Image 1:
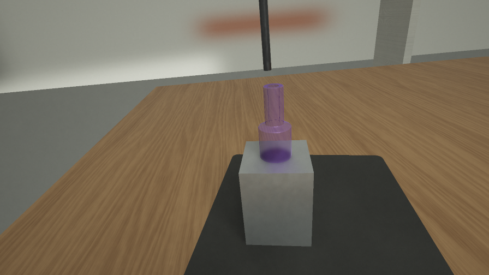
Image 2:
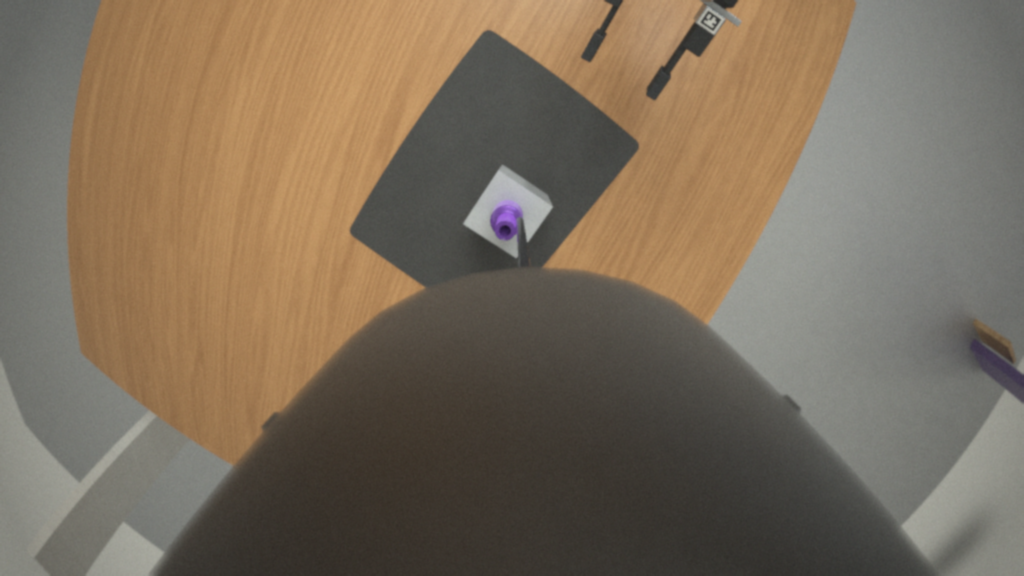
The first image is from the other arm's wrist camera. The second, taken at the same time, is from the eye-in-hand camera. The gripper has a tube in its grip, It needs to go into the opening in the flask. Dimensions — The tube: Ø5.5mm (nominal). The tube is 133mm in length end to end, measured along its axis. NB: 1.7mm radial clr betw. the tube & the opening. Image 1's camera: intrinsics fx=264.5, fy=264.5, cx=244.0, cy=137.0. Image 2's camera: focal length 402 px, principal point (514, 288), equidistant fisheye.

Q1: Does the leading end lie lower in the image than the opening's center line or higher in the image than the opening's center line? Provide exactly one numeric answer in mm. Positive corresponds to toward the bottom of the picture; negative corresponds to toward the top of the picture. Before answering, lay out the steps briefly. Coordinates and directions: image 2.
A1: Leading end at (519, 221), opening at (505, 230)
Gap along the axis ≈ 15.2 mm
Pushed straight in, it lands at (519, 216)
Its miss has a component of 14.1 px toward the top of the picture
Scale that way ≈ 1.32 px/mm
Offset = 14.1 / 1.32 = 10.7 mm
=> -10.7
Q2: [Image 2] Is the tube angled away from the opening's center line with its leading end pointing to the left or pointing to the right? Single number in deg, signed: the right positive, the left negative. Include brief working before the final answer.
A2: Leading end at (519, 221)
50 mm back along its center line: (521, 238)
If it were straight, that would be at (519, 238)
The difference has a component of 2.1 px to the right
At about 1.73 px/mm, that's 2.1 / 1.73 = 1.2 mm
Its rear end leans asin(1.2 / 50) = 1° that way, so its leading end points to the left
=> -1
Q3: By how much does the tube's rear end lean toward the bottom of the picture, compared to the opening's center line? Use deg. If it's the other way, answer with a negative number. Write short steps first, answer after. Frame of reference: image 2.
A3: Leading end at (519, 221)
50 mm back along its center line: (521, 238)
If it were straight, that would be at (519, 238)
The difference has a component of 0.2 px toward the top of the picture
At about 1.67 px/mm, that's 0.2 / 1.67 = 0.1 mm
Its rear end leans asin(0.1 / 50) = 0° that way
=> 0
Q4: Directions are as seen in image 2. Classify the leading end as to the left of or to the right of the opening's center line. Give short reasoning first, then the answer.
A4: Leading end at (519, 221), opening at (505, 230)
Gap along the axis ≈ 15.2 mm
Pushed straight in, it lands at (519, 216)
Its miss has a component of 15.0 px to the right
Scale that way ≈ 1.36 px/mm
Offset = 15.0 / 1.36 = 11.0 mm
=> right
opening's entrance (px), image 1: (273, 85)
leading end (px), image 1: (267, 70)
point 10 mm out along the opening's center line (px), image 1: (272, 72)
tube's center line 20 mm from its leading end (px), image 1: (265, 39)
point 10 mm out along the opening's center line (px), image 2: (504, 234)
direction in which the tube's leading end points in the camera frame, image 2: [-0.01, -0.36, 0.93]
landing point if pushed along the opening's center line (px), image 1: (268, 91)
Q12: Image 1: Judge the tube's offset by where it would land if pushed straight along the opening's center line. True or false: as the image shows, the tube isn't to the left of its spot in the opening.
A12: False
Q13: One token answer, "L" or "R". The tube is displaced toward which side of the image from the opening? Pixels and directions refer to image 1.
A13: L
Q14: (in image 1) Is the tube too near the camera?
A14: Yes
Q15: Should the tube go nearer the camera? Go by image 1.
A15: No
